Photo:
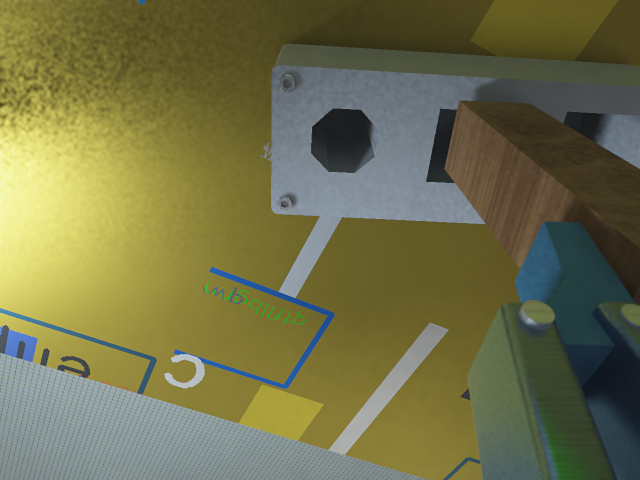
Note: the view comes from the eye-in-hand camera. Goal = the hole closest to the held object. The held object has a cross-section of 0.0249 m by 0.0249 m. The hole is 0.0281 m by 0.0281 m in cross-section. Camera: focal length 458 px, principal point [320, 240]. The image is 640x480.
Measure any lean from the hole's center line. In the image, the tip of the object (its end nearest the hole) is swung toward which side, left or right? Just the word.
left
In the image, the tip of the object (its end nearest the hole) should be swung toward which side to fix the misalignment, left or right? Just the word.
right
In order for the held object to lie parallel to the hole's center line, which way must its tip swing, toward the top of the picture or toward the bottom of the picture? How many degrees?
0 degrees
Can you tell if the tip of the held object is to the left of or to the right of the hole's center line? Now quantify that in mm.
3 mm right
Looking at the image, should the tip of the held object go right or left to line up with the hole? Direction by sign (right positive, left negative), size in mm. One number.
-3
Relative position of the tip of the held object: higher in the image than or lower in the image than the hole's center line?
Higher
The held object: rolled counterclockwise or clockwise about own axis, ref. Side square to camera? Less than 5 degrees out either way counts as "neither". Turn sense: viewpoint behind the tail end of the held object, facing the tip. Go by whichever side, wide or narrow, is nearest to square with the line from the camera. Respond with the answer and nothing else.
Counterclockwise
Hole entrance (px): [470, 148]
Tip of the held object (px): [485, 137]
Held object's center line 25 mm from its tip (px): [515, 164]
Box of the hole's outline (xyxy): [426, 108, 518, 185]
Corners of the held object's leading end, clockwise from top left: [459, 100], [529, 103], [509, 171], [444, 168]
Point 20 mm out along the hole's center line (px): [487, 169]
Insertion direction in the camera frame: [-0.01, -0.52, 0.86]
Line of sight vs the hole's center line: 27 degrees
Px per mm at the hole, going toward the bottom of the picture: 2.6
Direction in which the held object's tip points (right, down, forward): [-0.06, -0.52, 0.85]
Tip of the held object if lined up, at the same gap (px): [473, 153]
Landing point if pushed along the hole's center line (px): [481, 133]
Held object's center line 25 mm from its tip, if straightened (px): [511, 163]
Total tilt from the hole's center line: 3 degrees
